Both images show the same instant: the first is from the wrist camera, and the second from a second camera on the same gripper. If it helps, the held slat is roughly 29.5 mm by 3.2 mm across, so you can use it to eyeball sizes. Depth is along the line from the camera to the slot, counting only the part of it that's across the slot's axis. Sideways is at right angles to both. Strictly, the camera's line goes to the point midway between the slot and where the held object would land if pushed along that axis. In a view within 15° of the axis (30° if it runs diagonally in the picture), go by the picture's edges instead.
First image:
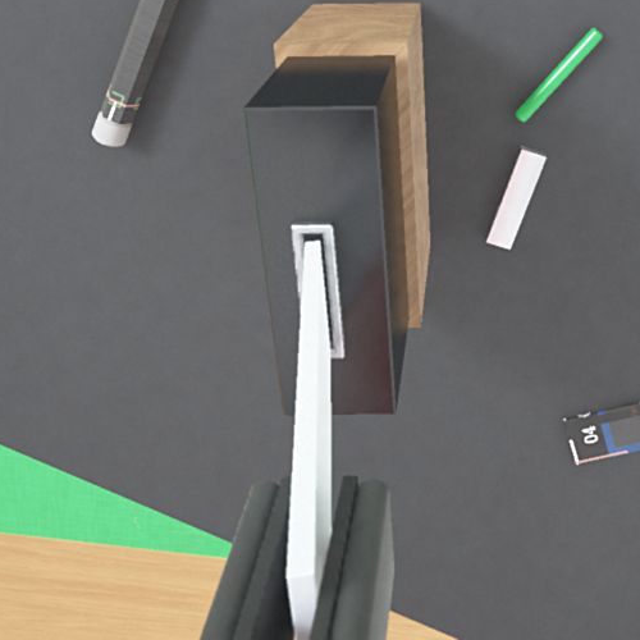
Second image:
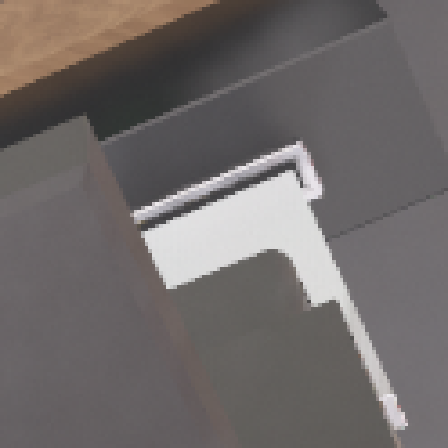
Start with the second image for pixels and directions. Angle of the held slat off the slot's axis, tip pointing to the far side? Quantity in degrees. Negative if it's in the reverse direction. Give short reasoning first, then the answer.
Tip at (203,218)
20 mm back along its center line: (209,255)
If it were straight, that would be at (218,277)
The difference has a component of 22.7 px to the near side
At about 6.94 px/mm, that's 22.7 / 6.94 = 3.3 mm
Its rear end leans asin(3.3 / 20) = 9° that way, so its tip points to the far side
So: 9
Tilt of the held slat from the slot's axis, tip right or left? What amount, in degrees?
Right, 1 degree
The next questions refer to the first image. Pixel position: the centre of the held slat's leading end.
(318,298)
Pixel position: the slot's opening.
(318,295)
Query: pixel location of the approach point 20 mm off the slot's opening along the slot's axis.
(301,344)
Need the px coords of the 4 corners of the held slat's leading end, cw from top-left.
(305,242), (319,240), (330,351), (316,352)
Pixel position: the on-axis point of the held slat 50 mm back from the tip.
(315,446)
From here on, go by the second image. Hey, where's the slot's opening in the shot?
(203,215)
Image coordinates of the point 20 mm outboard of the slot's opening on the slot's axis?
(217,274)
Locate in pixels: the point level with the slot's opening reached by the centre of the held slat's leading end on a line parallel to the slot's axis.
(202,214)
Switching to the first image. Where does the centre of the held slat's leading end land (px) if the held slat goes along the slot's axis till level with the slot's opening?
(319,295)
